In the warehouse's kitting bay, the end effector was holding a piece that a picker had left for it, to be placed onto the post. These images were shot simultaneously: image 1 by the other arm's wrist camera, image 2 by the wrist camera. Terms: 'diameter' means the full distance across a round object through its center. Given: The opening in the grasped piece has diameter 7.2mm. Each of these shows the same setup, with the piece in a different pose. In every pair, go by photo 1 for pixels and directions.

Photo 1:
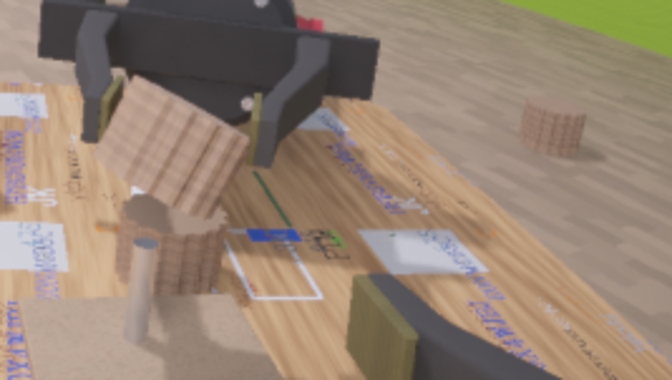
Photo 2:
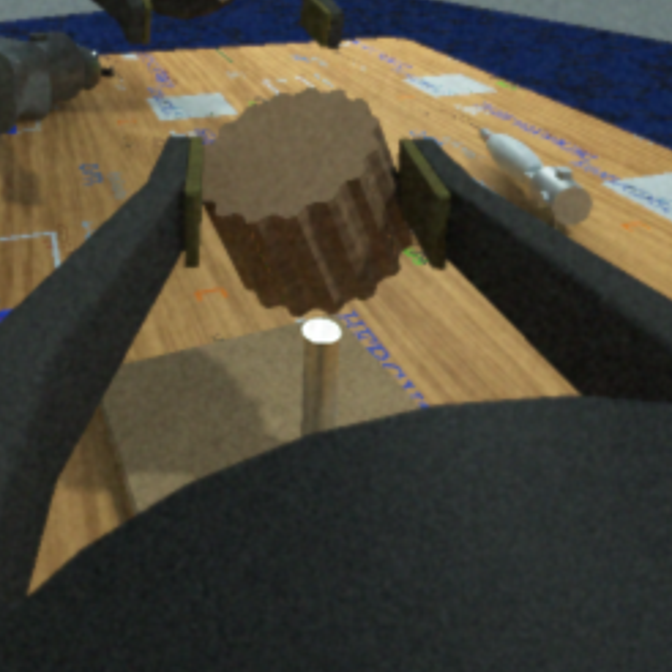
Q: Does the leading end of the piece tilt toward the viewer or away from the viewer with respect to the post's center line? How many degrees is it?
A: Toward, 14°

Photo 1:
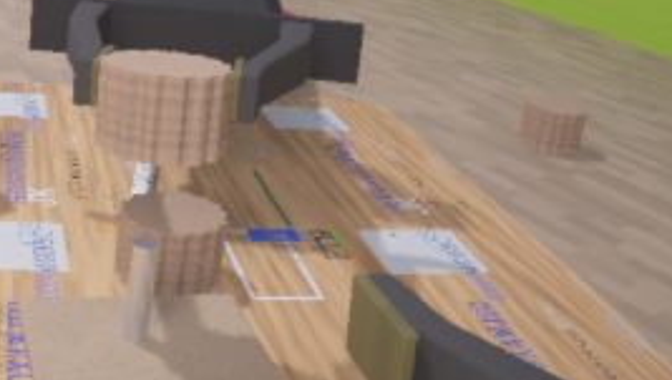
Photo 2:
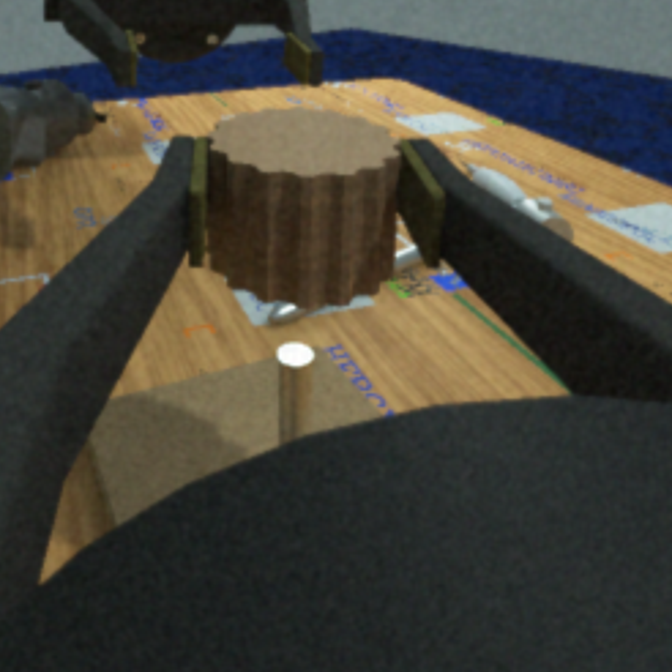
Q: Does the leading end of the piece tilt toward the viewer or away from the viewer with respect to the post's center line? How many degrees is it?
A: Toward, 4°

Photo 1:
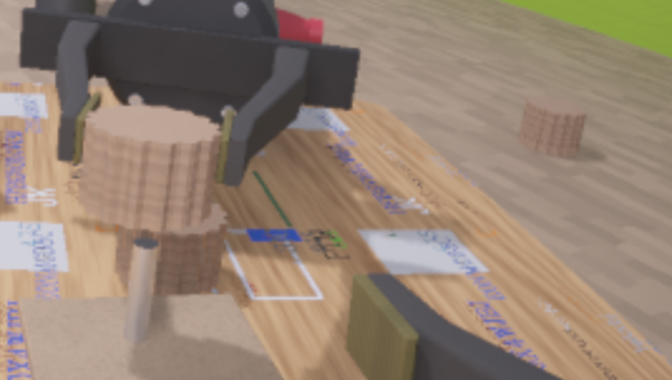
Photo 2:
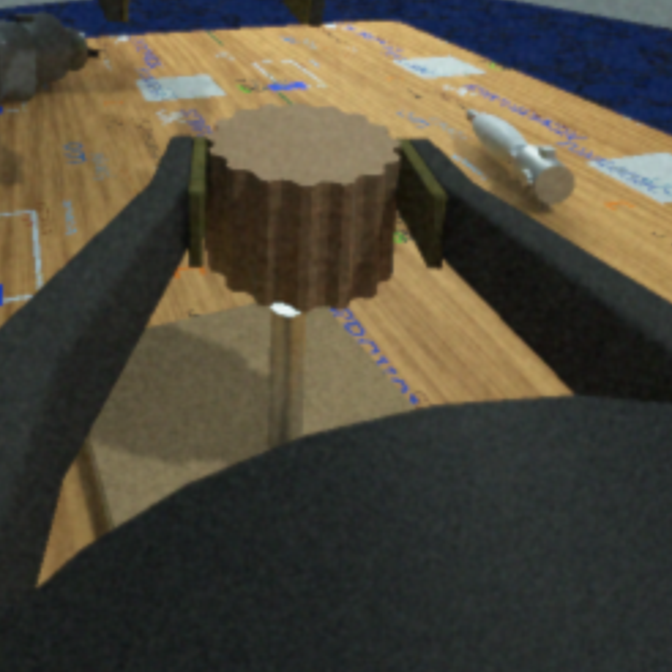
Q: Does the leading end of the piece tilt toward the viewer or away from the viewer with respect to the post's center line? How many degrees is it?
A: Toward, 3°

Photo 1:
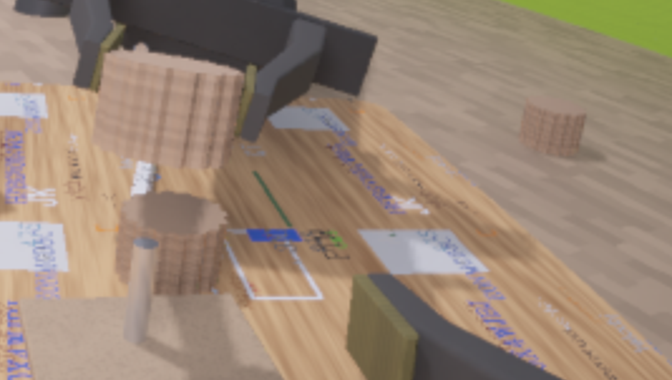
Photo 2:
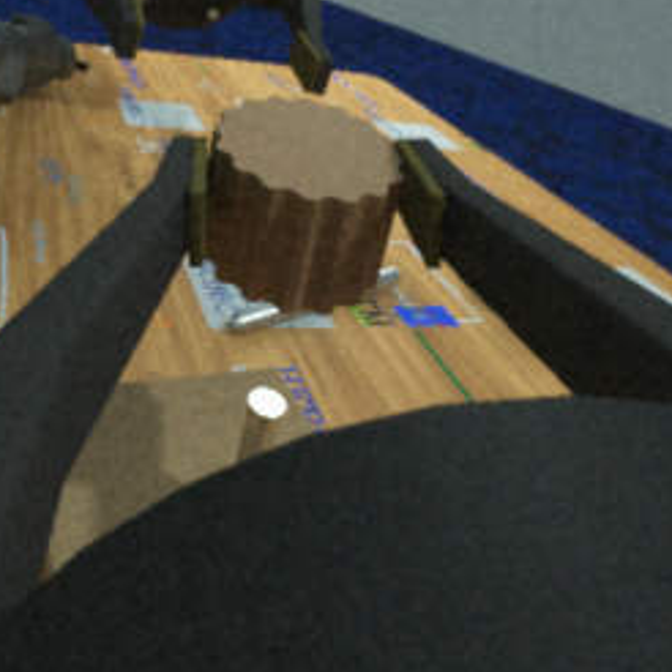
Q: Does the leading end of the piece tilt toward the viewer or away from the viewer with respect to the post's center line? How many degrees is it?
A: Toward, 9°

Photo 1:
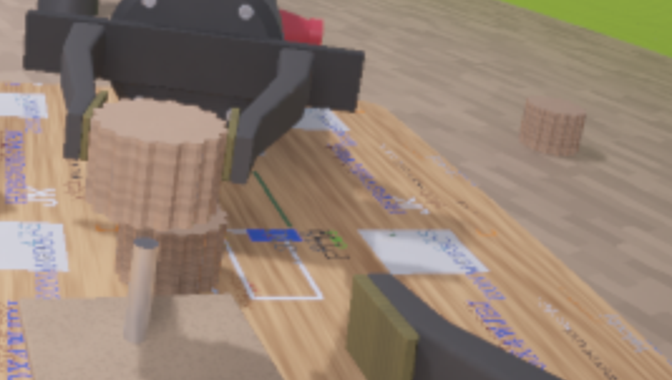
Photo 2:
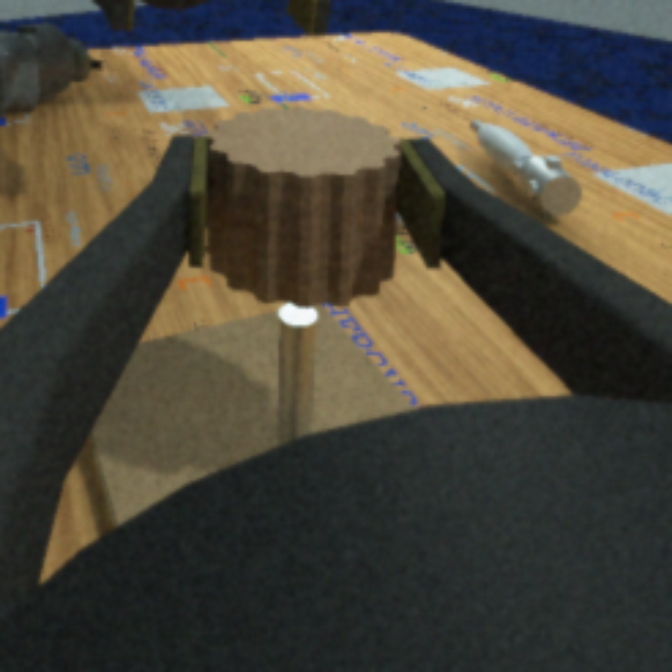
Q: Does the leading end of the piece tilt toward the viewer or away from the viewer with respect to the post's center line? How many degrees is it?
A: 0°
